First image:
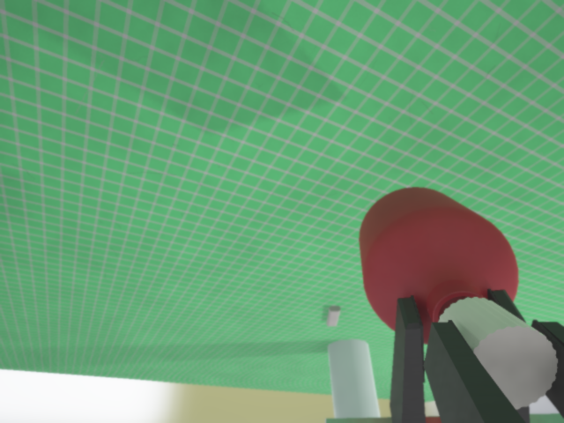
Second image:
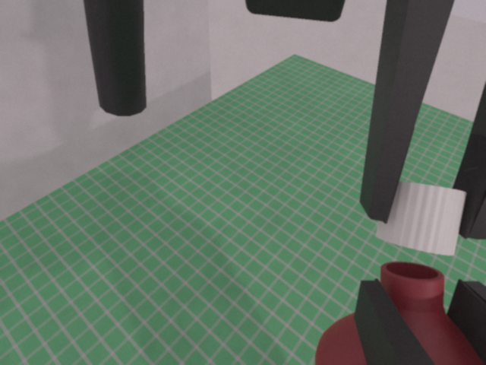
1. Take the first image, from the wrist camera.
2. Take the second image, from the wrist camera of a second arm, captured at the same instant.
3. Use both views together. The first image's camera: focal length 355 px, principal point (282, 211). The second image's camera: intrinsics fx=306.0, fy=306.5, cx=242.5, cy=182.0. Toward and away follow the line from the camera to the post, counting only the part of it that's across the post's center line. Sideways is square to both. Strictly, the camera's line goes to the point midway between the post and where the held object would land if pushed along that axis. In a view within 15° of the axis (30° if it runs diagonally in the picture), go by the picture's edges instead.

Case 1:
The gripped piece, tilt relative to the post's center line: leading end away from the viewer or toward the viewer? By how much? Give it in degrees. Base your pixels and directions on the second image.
8 deg toward
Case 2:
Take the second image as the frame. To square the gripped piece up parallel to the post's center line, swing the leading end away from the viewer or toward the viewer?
Away
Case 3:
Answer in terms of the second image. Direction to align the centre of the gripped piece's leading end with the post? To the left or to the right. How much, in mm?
0.2 mm left
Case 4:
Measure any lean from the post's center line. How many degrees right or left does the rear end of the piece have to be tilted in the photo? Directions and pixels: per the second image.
8° left.
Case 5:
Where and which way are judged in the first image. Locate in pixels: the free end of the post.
(462, 317)
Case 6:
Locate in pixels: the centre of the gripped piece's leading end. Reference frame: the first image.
(472, 332)
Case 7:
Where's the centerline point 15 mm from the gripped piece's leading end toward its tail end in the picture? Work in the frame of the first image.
(499, 356)
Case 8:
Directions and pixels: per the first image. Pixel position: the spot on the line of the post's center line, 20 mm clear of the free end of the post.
(483, 350)
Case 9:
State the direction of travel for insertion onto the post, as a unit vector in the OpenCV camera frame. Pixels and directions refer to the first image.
[0.18, -0.20, 0.96]
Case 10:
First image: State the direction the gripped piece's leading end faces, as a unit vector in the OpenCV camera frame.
[0.00, -0.13, 0.99]
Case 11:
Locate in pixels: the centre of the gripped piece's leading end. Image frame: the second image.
(412, 244)
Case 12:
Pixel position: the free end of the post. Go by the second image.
(411, 270)
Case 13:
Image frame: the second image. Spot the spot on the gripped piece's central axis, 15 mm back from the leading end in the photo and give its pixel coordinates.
(420, 203)
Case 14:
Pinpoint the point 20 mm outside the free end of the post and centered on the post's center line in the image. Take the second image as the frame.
(412, 215)
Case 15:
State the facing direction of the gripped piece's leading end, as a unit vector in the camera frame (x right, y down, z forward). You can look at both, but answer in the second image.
[-0.18, 0.98, 0.03]
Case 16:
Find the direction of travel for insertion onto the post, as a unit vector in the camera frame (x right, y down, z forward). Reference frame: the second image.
[0.01, 1.00, 0.07]
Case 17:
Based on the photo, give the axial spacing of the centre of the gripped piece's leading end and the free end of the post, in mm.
9.5
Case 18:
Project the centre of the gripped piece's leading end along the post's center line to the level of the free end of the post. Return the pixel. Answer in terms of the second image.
(411, 270)
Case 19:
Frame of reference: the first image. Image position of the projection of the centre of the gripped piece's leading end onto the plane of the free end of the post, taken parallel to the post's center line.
(463, 318)
